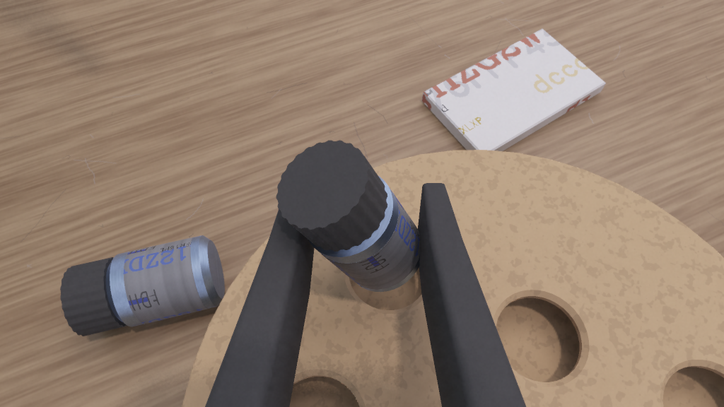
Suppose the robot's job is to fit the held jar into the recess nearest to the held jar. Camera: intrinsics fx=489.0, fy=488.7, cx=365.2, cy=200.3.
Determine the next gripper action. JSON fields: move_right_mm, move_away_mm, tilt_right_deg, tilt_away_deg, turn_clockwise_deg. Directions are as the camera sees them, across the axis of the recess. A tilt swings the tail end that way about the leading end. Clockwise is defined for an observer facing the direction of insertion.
{"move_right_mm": 1.1, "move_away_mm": 0.2, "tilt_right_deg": 21, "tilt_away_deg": 2, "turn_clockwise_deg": 0}
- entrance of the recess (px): (388, 269)
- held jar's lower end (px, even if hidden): (386, 254)
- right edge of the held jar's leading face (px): (418, 254)
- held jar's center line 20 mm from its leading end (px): (359, 225)
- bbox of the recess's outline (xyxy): [348, 233, 428, 308]
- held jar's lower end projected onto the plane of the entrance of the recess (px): (384, 269)
